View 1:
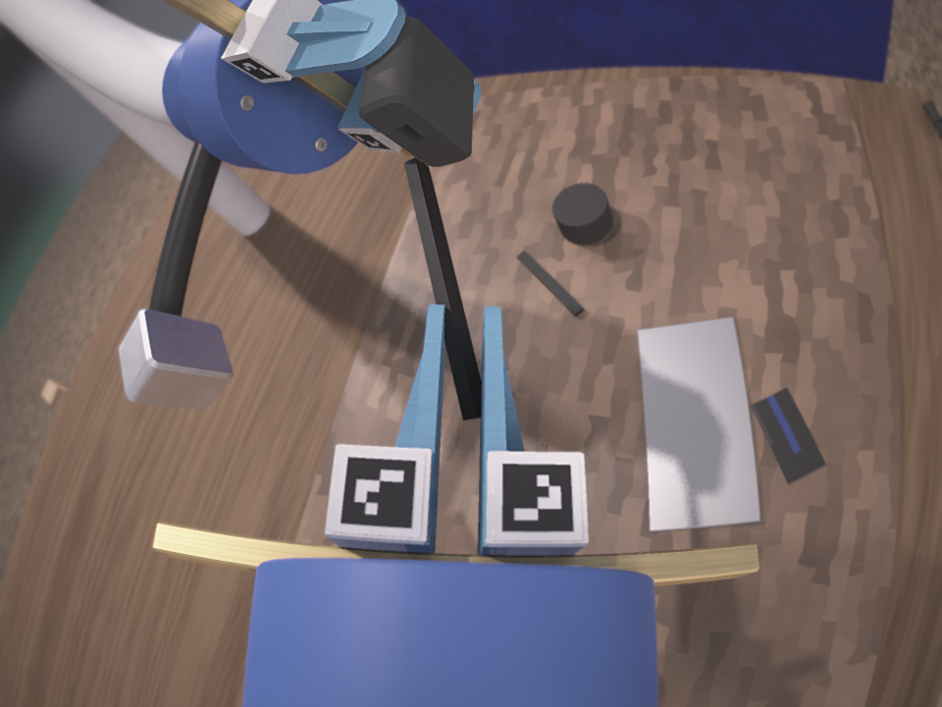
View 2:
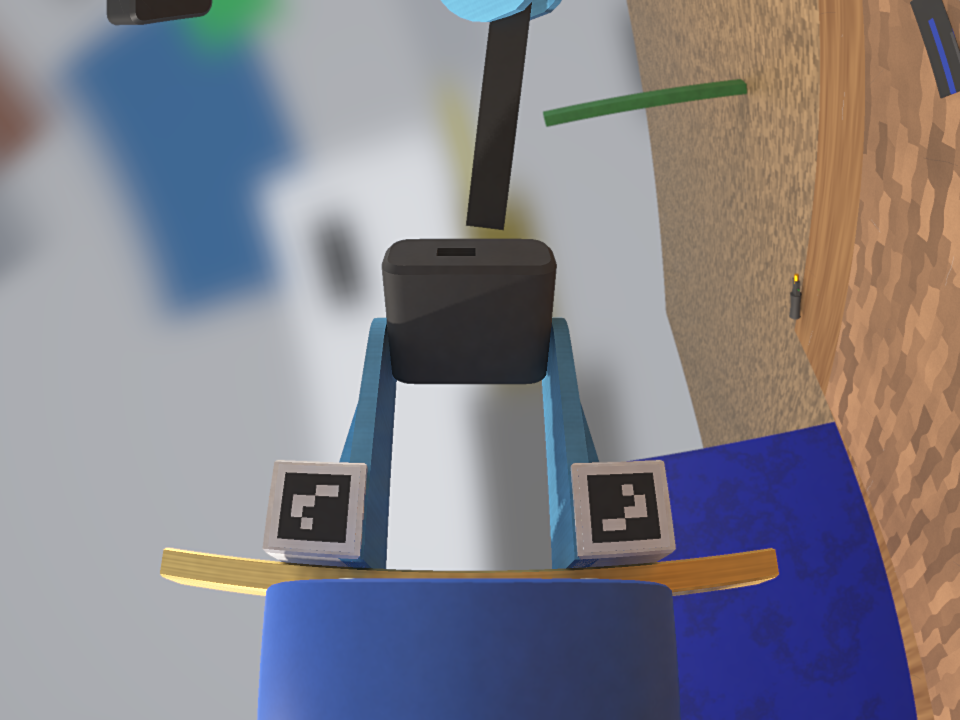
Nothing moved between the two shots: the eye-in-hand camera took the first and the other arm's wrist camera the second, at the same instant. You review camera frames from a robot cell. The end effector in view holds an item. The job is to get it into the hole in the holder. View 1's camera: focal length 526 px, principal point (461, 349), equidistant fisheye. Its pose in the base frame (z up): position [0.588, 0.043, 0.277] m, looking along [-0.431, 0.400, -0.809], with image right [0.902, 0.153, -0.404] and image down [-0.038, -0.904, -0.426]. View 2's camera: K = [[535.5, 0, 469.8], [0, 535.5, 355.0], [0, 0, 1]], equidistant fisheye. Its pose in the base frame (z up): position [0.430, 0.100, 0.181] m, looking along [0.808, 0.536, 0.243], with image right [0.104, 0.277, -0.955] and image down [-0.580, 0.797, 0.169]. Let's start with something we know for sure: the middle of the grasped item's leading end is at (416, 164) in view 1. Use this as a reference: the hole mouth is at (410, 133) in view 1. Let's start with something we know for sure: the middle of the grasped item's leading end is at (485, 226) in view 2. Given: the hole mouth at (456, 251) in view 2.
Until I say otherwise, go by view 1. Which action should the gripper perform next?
Tilt the item's tail end 15° left and 4° farther from the camera, pivoting on its tip. Twist it 4° counterclockwise, as seen from its tail end. Move the item 0.0022 m left and 0.0054 m closer to the camera. Then guide it straight in.

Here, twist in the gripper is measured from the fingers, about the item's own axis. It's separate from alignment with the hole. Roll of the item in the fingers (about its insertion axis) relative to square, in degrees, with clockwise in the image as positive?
-27°

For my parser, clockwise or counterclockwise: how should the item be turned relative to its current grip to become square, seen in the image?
clockwise
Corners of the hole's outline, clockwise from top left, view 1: (395, 129), (407, 124), (425, 138), (413, 142)
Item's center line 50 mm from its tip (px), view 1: (461, 353)
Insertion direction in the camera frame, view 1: [0.03, -0.99, 0.16]
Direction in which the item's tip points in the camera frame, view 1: [-0.23, -0.96, 0.18]
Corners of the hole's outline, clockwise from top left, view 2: (437, 248), (475, 248), (475, 255), (436, 256)
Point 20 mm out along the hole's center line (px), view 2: (454, 153)
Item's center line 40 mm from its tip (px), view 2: (510, 20)
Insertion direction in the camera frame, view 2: [0.00, 0.81, 0.58]
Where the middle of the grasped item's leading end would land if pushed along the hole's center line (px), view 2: (484, 255)
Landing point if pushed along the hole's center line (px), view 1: (418, 145)

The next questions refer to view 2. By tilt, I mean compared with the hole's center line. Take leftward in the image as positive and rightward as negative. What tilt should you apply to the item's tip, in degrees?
-6°

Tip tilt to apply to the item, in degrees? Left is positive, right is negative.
-6°

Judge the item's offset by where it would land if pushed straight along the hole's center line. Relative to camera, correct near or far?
Far

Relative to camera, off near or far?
Near
